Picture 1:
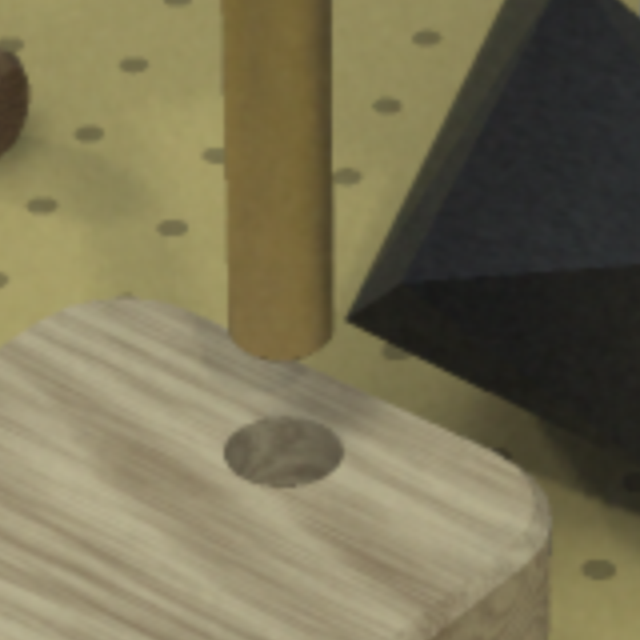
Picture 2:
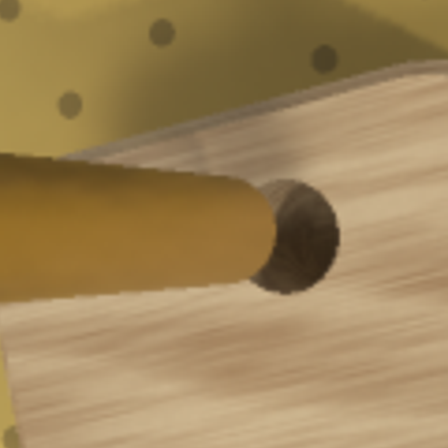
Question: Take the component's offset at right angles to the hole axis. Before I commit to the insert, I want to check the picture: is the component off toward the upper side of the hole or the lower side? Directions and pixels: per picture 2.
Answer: It's off toward the upper side in the picture.
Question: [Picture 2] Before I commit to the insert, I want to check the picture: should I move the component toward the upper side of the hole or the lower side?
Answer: Move it toward the lower side in the picture.
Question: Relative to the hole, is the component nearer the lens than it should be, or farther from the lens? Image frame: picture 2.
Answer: Farther
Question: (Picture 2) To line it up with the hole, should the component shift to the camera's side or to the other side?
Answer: the camera's side
